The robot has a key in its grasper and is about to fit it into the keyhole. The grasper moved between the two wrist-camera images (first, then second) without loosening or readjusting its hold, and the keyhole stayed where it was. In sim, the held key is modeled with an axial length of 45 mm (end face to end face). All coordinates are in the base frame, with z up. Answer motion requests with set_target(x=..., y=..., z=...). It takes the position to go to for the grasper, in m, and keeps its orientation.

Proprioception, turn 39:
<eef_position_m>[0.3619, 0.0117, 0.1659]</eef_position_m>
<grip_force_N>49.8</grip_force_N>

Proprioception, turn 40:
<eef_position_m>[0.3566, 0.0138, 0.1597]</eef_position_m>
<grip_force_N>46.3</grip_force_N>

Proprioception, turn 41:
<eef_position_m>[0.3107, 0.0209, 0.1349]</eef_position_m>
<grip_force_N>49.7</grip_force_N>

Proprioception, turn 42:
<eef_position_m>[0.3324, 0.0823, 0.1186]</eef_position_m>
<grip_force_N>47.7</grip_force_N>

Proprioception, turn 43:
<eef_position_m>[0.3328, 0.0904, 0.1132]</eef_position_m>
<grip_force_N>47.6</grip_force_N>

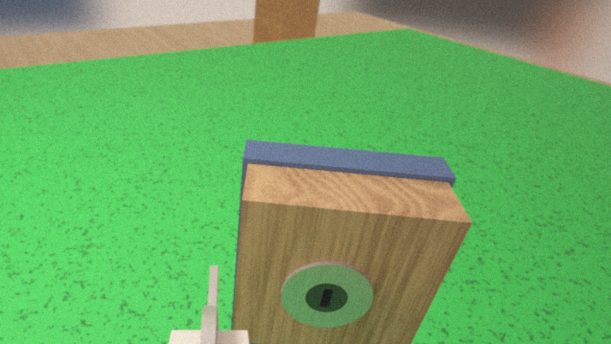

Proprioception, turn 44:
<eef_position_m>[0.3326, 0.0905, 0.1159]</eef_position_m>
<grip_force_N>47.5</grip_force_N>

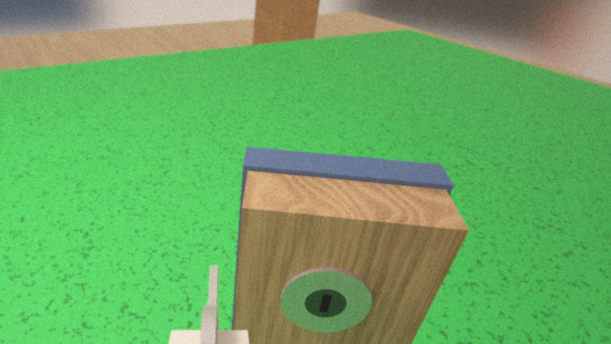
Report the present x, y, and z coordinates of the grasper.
[0.3326, 0.0905, 0.1159]

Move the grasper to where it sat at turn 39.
set_target(x=0.3619, y=0.0117, z=0.1659)

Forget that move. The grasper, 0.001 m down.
set_target(x=0.3326, y=0.0905, z=0.1149)
